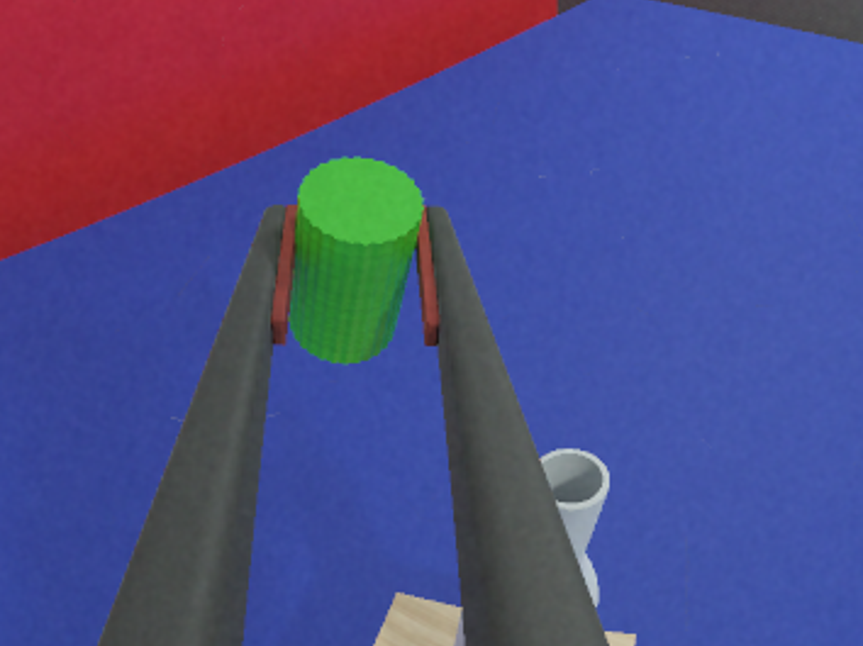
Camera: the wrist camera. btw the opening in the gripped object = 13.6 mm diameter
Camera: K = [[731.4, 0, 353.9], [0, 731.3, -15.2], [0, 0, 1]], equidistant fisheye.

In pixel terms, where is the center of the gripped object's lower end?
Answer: (342, 321)
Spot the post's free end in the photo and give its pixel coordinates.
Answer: (570, 477)
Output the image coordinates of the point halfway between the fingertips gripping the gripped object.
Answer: (355, 215)
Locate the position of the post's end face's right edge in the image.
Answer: (610, 476)
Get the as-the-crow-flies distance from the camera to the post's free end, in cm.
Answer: 11.6 cm
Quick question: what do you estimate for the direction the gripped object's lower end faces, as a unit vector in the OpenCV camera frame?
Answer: [-0.10, 0.88, 0.46]
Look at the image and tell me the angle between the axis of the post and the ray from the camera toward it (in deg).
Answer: 37 degrees
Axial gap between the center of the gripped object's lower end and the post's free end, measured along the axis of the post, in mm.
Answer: 2.4 mm
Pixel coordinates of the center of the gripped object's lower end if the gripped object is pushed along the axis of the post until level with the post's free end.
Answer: (342, 330)
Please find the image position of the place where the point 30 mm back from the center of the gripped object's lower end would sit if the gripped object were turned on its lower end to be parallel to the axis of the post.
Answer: (337, 180)
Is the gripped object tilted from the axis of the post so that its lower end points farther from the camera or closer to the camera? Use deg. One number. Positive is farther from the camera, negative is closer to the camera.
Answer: 11
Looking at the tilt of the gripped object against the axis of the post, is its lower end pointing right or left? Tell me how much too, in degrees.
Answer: Left, 9 degrees
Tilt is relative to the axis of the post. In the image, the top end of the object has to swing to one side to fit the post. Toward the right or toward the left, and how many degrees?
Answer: Toward the left, 9°
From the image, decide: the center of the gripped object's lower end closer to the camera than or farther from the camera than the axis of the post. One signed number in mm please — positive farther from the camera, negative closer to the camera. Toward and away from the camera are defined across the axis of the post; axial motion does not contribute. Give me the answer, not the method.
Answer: 31.3
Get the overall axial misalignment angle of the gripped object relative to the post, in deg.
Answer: 14 degrees
